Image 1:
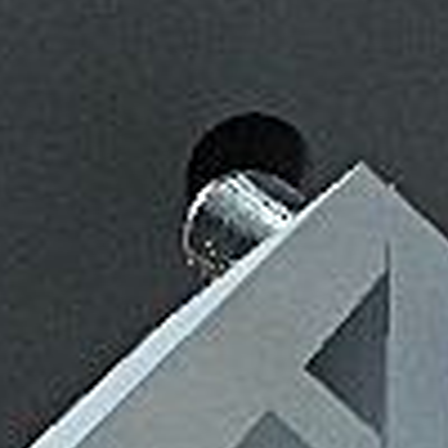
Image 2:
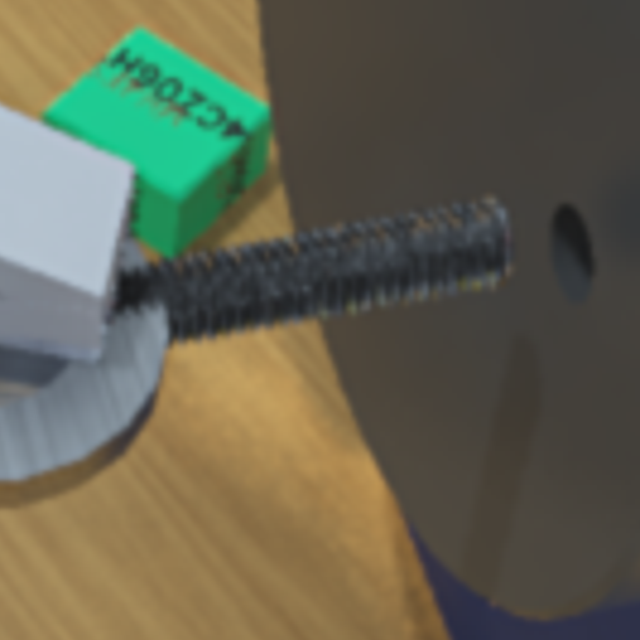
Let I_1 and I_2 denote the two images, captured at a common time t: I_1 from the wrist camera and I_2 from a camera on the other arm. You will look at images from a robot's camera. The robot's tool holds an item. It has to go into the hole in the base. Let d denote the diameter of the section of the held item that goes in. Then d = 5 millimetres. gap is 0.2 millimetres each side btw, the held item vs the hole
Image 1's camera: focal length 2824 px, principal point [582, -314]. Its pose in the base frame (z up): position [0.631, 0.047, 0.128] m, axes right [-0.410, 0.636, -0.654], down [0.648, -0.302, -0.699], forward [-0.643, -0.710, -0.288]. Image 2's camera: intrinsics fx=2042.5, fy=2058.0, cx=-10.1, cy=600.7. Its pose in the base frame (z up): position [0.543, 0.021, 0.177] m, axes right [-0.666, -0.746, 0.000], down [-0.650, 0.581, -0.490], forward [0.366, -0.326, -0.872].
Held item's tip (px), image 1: [242, 229]
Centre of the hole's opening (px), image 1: [250, 178]
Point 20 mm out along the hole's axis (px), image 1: [394, 299]
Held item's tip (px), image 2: [497, 241]
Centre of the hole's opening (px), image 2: [571, 254]
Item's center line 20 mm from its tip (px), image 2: [145, 307]
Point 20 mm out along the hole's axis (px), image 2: [219, 320]
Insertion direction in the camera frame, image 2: [0.97, -0.20, 0.11]
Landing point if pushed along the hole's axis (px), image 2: [560, 229]
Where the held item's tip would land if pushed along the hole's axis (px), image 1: [220, 209]
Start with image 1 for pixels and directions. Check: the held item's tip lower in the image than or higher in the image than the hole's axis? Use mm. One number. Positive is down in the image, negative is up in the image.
+1.2
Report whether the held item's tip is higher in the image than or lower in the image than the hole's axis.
Lower
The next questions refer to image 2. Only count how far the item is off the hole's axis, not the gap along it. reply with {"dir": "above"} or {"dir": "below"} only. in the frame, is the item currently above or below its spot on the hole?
{"dir": "above"}
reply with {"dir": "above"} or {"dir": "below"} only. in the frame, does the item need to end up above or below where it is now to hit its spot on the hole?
{"dir": "below"}
